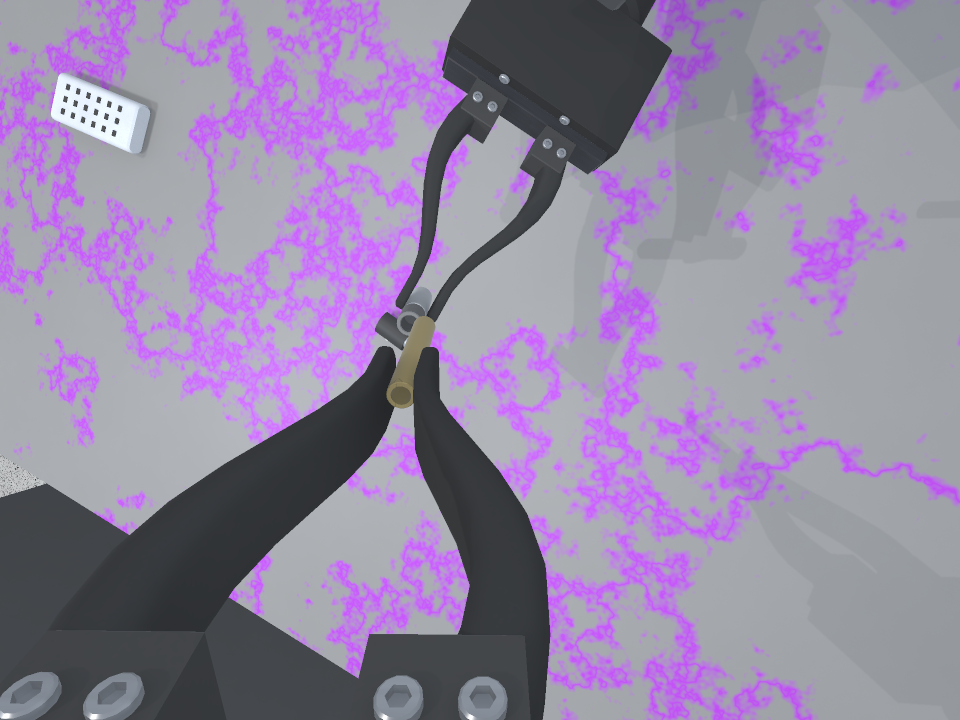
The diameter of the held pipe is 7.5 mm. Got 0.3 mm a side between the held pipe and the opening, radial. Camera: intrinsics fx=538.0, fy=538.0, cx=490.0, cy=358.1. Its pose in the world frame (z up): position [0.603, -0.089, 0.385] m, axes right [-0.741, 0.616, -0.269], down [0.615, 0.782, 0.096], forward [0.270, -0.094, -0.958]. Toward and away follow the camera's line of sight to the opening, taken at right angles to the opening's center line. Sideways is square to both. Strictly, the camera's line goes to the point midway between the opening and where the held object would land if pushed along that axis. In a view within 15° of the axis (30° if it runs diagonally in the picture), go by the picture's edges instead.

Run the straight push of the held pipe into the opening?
Not yet. Shift the held pipe 5.6 mm left and 21.5 mm to the far side. Then slide it straight in.
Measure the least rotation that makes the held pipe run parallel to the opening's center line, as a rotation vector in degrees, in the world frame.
[0, 0, 0]
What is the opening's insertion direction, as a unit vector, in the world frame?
[0.02, -0.38, -0.92]
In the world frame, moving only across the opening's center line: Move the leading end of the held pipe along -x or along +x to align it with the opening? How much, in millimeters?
21.9 mm +x
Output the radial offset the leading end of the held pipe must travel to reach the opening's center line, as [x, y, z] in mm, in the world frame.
[21.9, 3.7, -1.1]
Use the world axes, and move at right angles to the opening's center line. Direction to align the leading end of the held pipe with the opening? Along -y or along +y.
+y
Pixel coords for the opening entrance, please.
(409, 324)
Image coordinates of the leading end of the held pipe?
(424, 326)
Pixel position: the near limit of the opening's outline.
(412, 316)
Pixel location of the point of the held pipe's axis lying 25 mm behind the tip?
(415, 354)
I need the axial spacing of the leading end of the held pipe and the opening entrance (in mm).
55.1
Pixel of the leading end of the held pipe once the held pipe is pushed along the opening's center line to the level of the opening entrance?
(438, 285)
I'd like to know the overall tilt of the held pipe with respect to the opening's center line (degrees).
0
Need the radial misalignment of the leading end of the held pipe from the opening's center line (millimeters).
22.3
